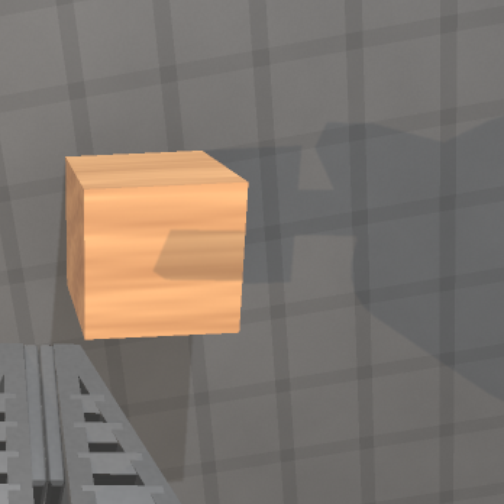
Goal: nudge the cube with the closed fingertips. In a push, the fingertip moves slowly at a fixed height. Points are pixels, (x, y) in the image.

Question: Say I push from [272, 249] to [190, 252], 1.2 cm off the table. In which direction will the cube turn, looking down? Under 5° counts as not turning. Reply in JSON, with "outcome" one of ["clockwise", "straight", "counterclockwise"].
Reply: {"outcome": "clockwise"}

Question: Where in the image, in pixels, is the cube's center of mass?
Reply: [146, 239]
